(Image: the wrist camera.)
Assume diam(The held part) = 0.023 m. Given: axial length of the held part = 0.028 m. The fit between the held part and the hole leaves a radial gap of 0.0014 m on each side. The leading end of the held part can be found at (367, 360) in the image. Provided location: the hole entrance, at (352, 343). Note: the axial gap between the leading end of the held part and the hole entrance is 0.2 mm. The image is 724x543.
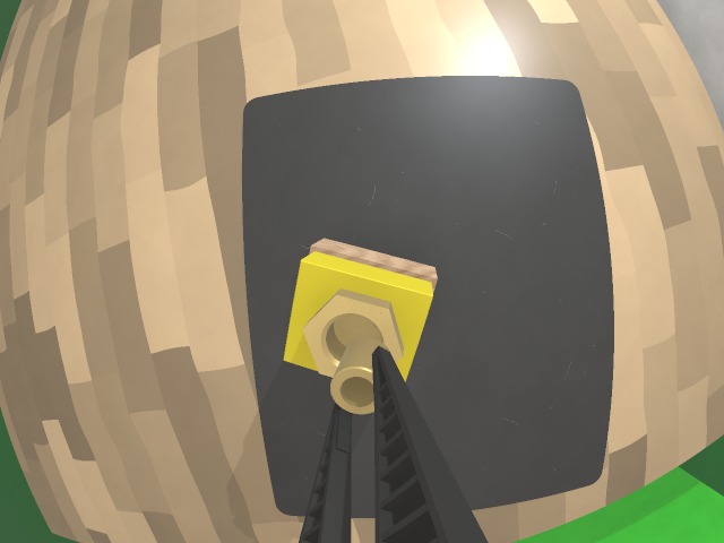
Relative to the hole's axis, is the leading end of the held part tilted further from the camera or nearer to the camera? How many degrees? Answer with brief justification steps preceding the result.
If it were straight, the held part would be seen about 29° from end-on
It's seen about 29° from end-on
Its rear end leans 29 - 29 = 0°
Answer: 0°
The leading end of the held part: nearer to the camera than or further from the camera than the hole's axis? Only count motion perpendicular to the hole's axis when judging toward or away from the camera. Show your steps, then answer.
Leading end at (367, 360), hole at (352, 343)
Gap along the axis ≈ 0.2 mm
Pushed straight in, it lands at (367, 359)
Its miss has a component of 10.3 px further from the camera
Scale that way ≈ 1.9 px/mm
Offset = 10.3 / 1.9 = 5.4 mm
Answer: further
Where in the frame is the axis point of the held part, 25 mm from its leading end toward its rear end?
(359, 388)
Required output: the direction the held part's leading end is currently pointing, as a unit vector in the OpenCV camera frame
[0.15, -0.23, 0.96]
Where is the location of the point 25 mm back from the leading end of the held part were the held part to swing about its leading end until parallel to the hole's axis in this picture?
(359, 388)
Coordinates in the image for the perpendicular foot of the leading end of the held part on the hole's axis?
(351, 343)
